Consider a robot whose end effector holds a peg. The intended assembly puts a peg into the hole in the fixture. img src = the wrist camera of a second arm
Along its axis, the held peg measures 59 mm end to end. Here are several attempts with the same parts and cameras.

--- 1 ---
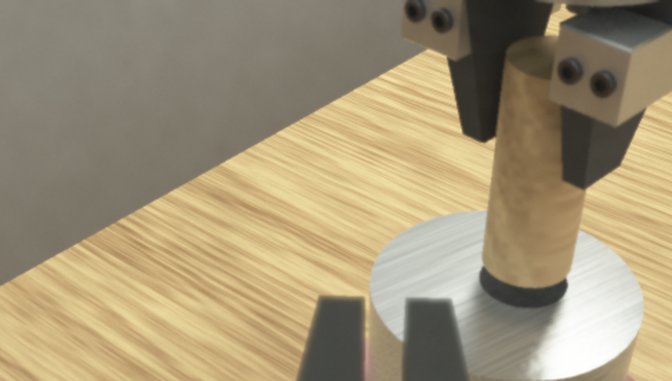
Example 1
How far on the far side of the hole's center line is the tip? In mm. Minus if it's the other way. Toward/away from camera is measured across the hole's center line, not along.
0
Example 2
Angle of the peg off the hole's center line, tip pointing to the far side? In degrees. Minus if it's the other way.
0
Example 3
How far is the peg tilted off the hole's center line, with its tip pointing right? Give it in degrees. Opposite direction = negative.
0
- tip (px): x=526, y=260

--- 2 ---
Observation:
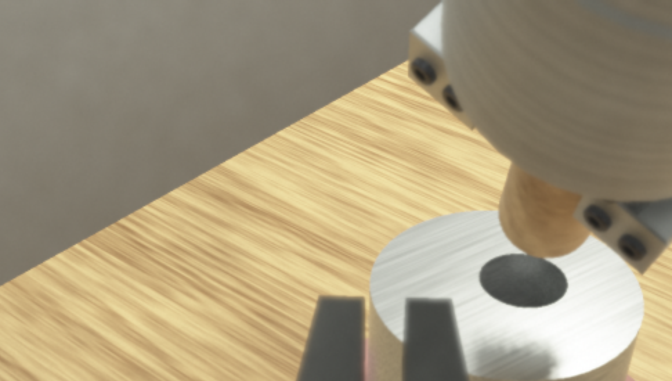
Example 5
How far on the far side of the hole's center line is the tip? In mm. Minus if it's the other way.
-6
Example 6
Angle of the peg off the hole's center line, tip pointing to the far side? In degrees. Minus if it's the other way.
+34
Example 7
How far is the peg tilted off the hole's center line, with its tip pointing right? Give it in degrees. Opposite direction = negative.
-5
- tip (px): x=546, y=212

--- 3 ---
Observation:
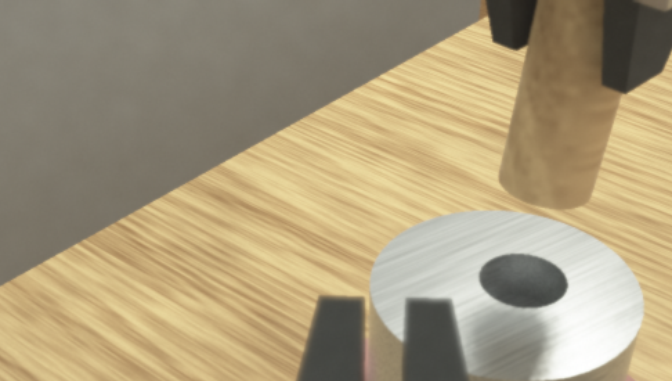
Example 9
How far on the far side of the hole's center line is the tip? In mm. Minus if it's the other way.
+1
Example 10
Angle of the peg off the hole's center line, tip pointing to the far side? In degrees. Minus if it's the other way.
-3
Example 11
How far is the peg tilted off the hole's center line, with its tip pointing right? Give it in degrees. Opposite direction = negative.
-5
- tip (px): x=544, y=184

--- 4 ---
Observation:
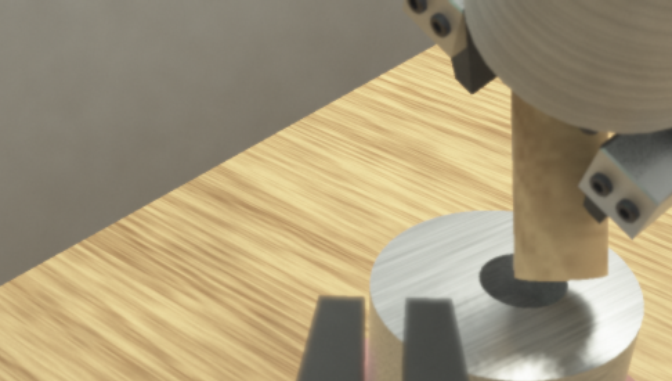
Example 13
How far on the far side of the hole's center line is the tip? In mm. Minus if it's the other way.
-8
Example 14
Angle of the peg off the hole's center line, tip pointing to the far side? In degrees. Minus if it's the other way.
-30
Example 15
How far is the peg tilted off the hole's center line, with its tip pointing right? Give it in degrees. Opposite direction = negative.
+11
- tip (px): x=560, y=275

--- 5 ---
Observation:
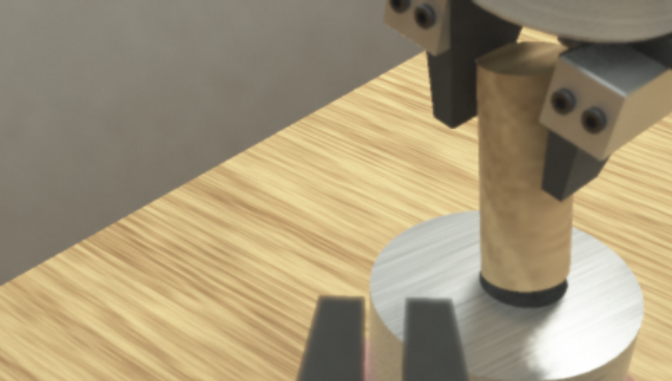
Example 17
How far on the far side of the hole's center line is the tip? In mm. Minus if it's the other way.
0
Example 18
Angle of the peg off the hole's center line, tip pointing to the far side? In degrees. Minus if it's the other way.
-5
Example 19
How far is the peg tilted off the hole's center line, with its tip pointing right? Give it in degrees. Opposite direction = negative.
+7
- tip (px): x=525, y=267

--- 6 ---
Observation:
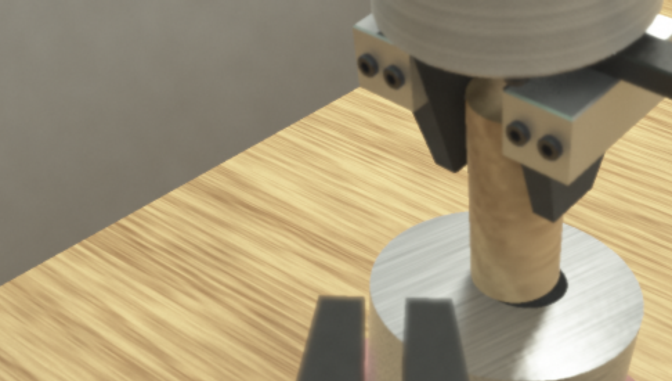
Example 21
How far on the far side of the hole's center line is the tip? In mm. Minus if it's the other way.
+1
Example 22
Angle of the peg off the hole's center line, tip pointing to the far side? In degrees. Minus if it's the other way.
+9
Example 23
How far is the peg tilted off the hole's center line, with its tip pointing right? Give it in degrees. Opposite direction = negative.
+5
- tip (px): x=514, y=270

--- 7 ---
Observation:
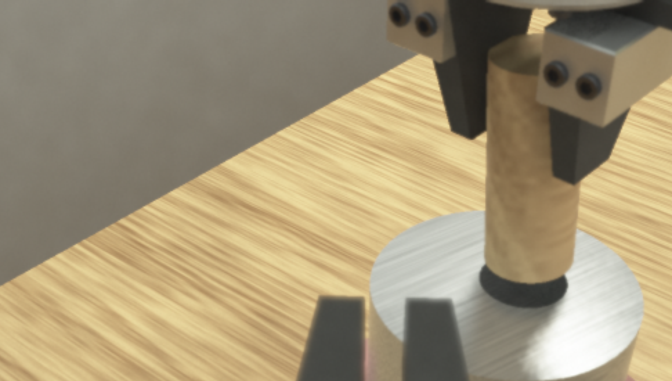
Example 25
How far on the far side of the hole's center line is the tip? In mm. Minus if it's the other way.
+3
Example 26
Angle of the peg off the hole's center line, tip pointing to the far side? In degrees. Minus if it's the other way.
-1
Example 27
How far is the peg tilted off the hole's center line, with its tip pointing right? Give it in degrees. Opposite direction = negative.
+5
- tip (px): x=528, y=256

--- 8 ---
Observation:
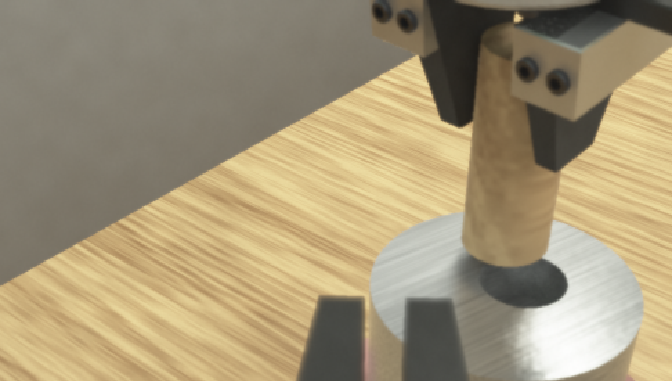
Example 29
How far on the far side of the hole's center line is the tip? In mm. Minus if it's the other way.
+9
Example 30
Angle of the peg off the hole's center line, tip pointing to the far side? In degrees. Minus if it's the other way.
0
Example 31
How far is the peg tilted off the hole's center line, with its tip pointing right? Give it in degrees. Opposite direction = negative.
0
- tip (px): x=504, y=240
